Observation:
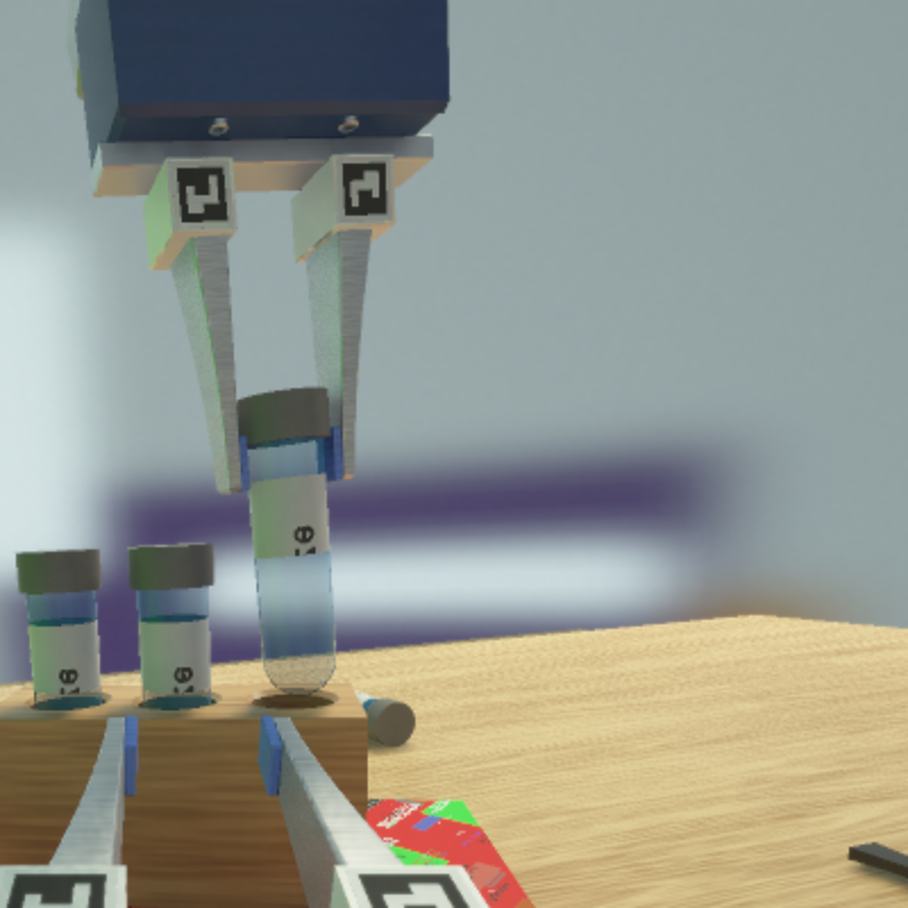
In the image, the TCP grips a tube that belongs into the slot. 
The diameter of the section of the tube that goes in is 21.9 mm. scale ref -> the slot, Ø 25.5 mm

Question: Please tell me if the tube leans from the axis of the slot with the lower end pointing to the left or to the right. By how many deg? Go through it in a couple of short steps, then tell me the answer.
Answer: Lower end at (301, 693)
50 mm back along its center line: (289, 528)
If it were straight, that would be at (300, 527)
The difference has a component of 10.6 px to the left
At about 3.49 px/mm, that's 10.6 / 3.49 = 3.0 mm
Its back end leans asin(3.0 / 50) = 3° that way, so its lower end points to the right
Answer: right, 3°
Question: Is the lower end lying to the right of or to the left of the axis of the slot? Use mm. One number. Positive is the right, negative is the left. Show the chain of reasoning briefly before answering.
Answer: Lower end at (301, 693), slot at (291, 698)
Gap along the axis ≈ 1.5 mm
Pushed straight in, it lands at (301, 698)
Its miss has a component of 10.2 px to the right
Scale that way ≈ 3.31 px/mm
Offset = 10.2 / 3.31 = 3.1 mm
Answer: 3.1
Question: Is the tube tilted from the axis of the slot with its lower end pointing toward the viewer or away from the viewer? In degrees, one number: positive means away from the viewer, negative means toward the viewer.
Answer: 2
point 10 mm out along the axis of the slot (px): (291, 666)
